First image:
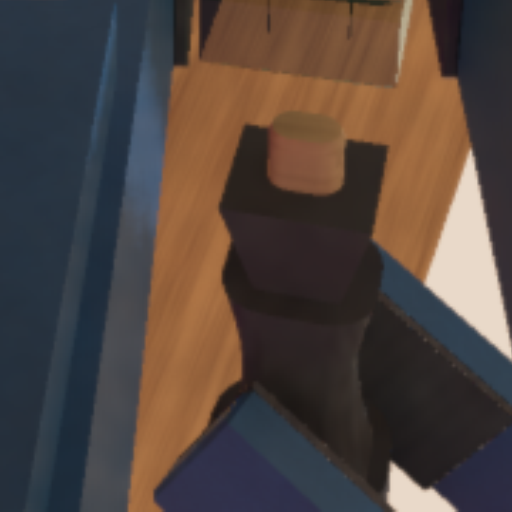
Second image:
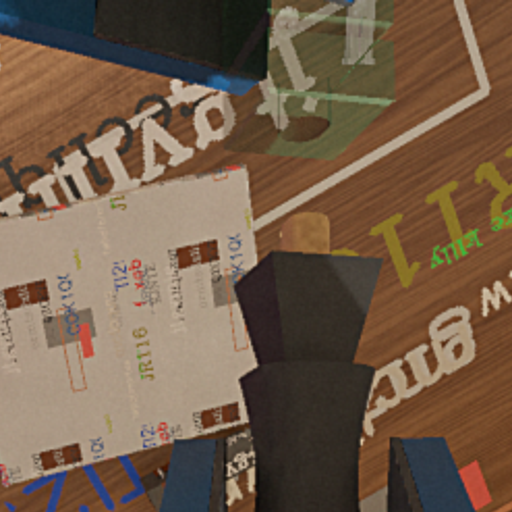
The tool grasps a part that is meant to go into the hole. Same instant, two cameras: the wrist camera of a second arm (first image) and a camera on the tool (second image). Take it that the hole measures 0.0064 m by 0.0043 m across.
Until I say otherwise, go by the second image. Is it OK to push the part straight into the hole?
Yes. It's lined up and straight, so slide it straight in.
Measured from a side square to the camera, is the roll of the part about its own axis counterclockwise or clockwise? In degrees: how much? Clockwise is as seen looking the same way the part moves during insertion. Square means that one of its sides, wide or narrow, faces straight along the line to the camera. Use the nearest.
Clockwise, 21°
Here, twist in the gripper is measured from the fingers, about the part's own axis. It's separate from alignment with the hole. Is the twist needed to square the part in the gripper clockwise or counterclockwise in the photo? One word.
counterclockwise
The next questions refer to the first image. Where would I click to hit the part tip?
(306, 126)
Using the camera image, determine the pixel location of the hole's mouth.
(309, 30)
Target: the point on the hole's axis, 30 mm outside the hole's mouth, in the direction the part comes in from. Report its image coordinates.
(300, 318)
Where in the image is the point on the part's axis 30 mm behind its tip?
(298, 395)
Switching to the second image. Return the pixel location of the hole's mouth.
(304, 129)
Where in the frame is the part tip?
(304, 221)
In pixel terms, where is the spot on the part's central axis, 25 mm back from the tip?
(306, 477)
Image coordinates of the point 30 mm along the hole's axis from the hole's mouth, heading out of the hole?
(305, 432)
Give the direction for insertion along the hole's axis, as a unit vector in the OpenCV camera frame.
[0.01, -1.00, 0.08]
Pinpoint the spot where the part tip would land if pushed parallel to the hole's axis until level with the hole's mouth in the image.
(304, 129)
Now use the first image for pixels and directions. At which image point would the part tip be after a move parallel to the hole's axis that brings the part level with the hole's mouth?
(309, 30)
